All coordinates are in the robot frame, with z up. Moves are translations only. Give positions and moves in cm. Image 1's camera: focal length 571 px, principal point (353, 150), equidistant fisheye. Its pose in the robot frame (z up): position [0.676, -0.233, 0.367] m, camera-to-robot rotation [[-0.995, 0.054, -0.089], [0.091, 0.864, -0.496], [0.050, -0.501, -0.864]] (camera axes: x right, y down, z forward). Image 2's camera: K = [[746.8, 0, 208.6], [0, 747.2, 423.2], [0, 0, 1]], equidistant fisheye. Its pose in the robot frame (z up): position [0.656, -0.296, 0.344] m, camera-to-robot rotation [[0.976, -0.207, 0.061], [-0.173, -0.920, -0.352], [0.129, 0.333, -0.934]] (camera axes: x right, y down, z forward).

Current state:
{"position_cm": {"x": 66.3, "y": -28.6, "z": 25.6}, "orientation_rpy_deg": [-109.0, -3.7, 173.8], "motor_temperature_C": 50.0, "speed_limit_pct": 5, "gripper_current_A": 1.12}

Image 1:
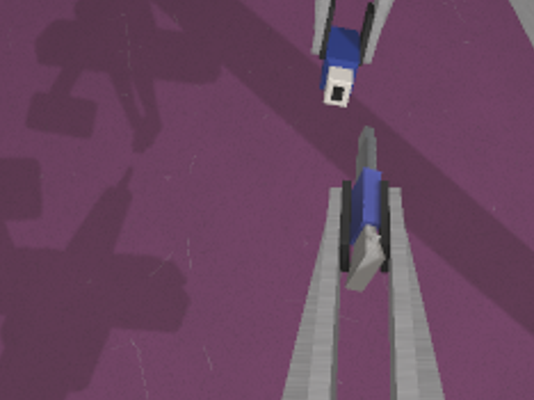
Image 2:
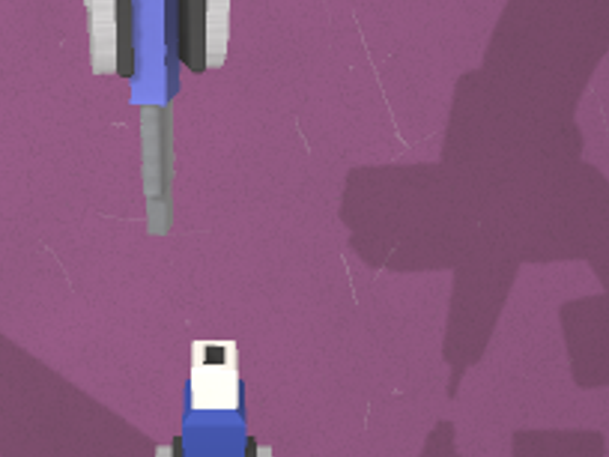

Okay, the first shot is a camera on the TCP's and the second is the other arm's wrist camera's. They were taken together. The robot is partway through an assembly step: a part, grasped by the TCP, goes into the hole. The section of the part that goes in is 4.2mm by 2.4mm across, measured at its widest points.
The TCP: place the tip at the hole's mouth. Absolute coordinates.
{"x": 66.8, "y": -30.7, "z": 24.3}

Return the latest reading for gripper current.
1.12 A
